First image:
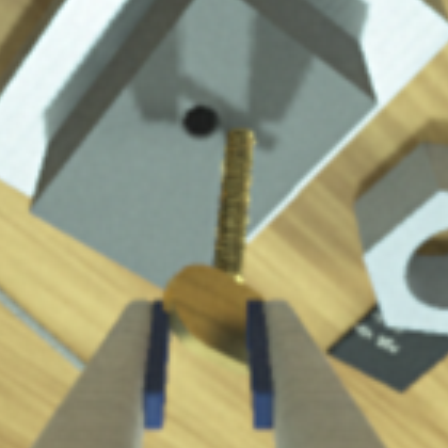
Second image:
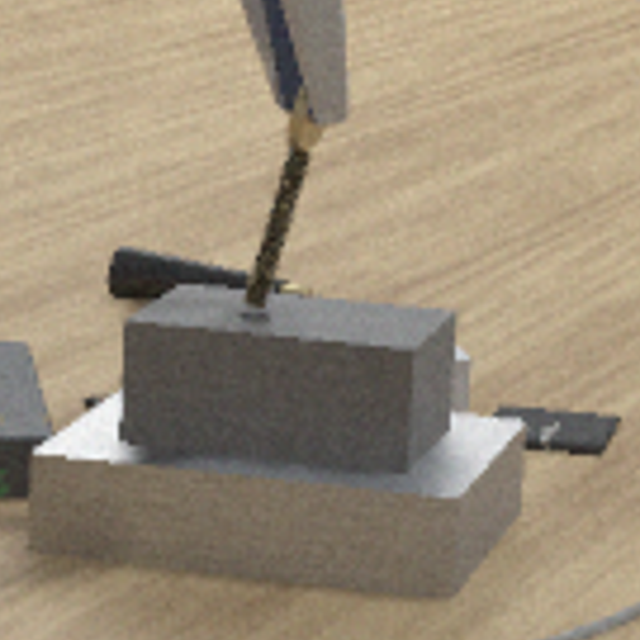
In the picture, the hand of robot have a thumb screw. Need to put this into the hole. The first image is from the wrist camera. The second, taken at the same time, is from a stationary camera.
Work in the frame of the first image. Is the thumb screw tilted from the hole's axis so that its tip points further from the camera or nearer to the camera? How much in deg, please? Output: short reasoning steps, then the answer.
Tip at (239, 137)
30 mm back along its center line: (227, 273)
If it were straight, that would be at (245, 242)
The difference has a component of 34.1 px further from the camera
At about 5.25 px/mm, that's 34.1 / 5.25 = 6.5 mm
Its rear end leans asin(6.5 / 30) = 13° that way, so its tip points nearer to the camera
=> Nearer, 13°

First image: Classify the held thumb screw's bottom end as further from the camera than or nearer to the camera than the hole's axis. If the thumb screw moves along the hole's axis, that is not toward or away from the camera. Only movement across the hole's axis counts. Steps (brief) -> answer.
The first image: tip at (239, 137), hole at (200, 122)
The second image: tip at (254, 304), hole at (254, 316)
Let g be the gap along the axis, d the offset away from the first image's camera, and s the offset to the right in the first image
s ≈ 6.8 mm
In the first image it looks 2.4 mm out along the axis: 0.5 g + 0.87 d - 0.04 s = 2.4
In the second image it looks 2.2 mm out along the axis: 0.98 g + 0.09 d + 0.2 s = 2.2
Solving: g = 0.6 mm, d = 2.7 mm
=> Further

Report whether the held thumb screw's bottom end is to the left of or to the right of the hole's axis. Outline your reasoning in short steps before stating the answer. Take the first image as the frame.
Tip at (239, 137), hole at (200, 122)
Gap along the axis ≈ 0.7 mm
Pushed straight in, it lands at (239, 135)
Its miss has a component of 39.3 px to the right
Scale that way ≈ 5.82 px/mm
Offset = 39.3 / 5.82 = 6.8 mm
=> Right

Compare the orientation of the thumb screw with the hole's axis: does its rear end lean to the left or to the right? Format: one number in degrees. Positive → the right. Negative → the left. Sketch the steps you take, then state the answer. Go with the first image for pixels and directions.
Tip at (239, 137)
30 mm back along its center line: (227, 273)
If it were straight, that would be at (245, 242)
The difference has a component of 17.4 px to the left
At about 6.68 px/mm, that's 17.4 / 6.68 = 2.6 mm
Its rear end leans asin(2.6 / 30) = 5° that way, so its tip points to the right
=> -5
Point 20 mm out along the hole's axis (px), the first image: (199, 188)
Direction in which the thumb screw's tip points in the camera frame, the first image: [0.08, -0.80, 0.60]
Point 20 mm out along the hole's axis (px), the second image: (260, 212)
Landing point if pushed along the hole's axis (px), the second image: (253, 307)

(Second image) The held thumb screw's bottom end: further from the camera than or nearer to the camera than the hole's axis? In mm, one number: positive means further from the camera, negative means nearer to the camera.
7.2
